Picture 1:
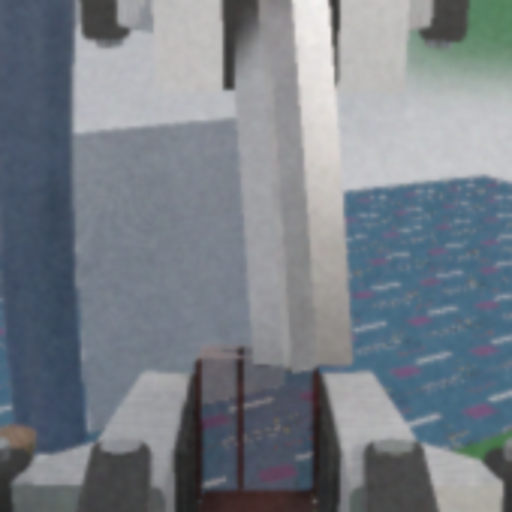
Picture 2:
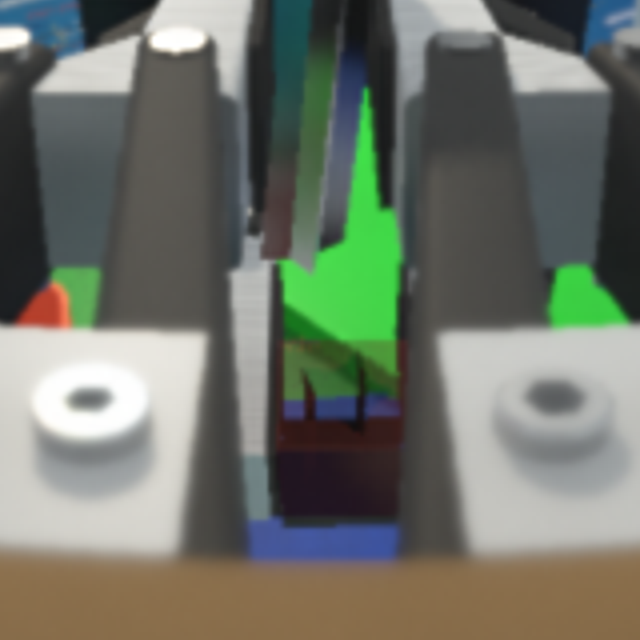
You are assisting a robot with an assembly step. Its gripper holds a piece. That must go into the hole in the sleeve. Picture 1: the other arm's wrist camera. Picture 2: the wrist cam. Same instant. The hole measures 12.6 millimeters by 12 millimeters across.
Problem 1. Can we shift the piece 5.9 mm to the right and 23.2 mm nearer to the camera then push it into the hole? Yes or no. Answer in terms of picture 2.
No. Tilt the piece's rear end 4° to the left, pivoting on its tip. Then make that move, and guide it straight in.
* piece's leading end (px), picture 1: [307, 364]
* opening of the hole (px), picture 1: [257, 351]
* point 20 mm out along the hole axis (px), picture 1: [257, 212]
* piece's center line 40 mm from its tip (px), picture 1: [284, 31]
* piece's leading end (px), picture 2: [298, 241]
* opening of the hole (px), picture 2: [344, 392]
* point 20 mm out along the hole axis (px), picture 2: [346, 310]
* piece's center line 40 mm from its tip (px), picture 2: [317, 32]
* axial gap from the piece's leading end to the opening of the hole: 1.2 mm
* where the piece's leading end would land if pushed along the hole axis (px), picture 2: [298, 246]
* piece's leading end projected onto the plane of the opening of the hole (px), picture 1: [307, 373]

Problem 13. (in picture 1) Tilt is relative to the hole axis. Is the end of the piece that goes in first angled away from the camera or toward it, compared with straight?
away

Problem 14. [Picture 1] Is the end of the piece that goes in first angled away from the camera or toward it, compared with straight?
away
